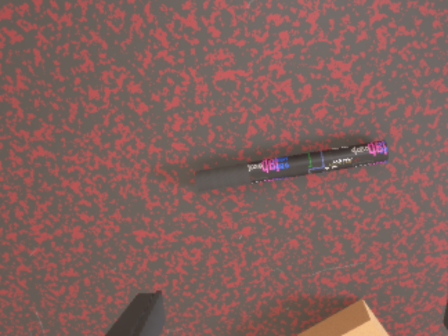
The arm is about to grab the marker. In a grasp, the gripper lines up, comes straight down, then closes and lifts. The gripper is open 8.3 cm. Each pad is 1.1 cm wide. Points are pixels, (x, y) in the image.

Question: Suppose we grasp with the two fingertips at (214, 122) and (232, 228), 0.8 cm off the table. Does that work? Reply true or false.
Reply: true
